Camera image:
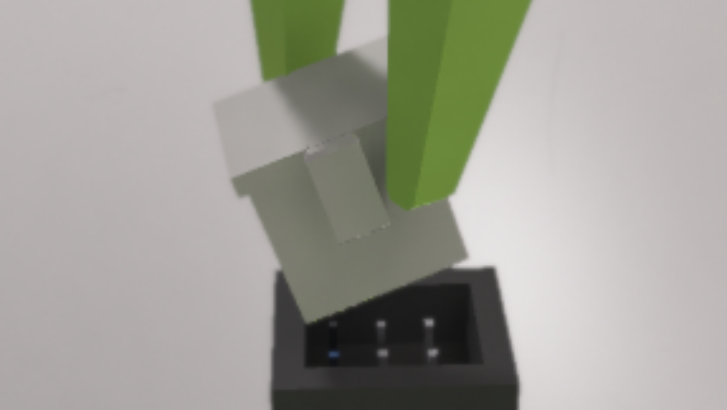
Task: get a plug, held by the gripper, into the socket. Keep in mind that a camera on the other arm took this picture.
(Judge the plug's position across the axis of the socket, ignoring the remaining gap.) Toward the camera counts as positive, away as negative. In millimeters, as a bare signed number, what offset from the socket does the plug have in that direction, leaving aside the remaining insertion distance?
-0.7
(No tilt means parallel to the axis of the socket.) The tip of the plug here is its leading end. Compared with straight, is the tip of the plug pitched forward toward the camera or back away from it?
The tip is pitched back away from the camera.
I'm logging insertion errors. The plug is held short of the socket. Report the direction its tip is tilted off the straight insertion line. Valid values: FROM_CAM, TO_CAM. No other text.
FROM_CAM
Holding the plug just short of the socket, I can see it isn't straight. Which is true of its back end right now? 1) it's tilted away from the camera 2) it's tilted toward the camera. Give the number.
2
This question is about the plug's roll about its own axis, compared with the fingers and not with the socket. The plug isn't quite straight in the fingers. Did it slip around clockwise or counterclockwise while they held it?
It slipped around clockwise, 24 degrees.
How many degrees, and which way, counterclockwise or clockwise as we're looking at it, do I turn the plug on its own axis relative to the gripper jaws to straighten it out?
24 degrees counterclockwise
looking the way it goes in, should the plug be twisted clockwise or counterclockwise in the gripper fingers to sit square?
counterclockwise
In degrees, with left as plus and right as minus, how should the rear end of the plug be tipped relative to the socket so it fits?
-18°
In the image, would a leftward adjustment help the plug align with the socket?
No
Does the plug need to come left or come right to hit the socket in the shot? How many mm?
Right, 1.4 mm
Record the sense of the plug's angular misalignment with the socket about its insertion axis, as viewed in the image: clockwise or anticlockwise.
anticlockwise
